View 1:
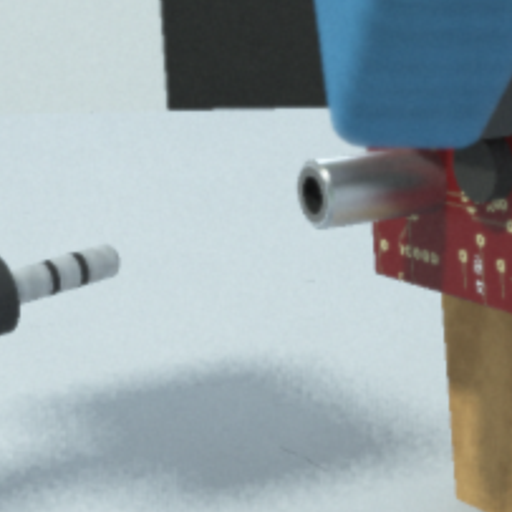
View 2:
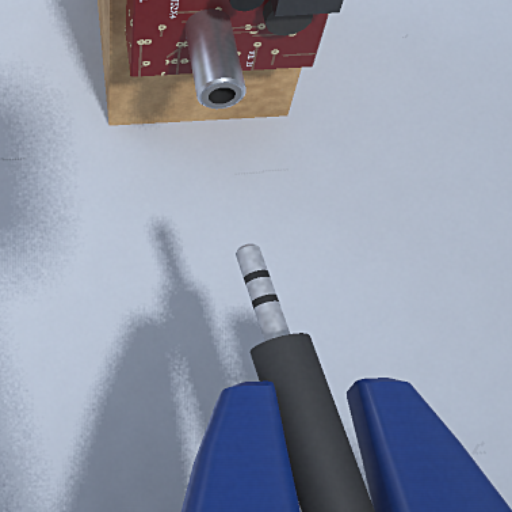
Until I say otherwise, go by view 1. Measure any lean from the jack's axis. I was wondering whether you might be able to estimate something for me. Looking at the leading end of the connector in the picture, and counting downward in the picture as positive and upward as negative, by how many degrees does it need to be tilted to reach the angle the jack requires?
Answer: +6.4°
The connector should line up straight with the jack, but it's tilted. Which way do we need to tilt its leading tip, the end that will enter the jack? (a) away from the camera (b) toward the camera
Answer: b
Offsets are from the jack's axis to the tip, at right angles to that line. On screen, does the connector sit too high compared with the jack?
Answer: No
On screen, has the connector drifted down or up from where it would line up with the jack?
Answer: Down
